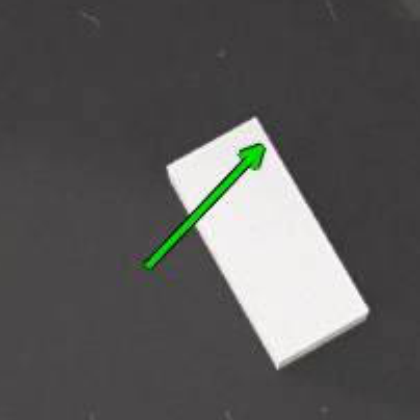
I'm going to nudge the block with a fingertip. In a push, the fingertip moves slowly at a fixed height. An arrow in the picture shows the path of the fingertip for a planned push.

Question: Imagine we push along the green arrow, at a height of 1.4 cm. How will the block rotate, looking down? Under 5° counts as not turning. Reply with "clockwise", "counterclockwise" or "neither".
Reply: clockwise
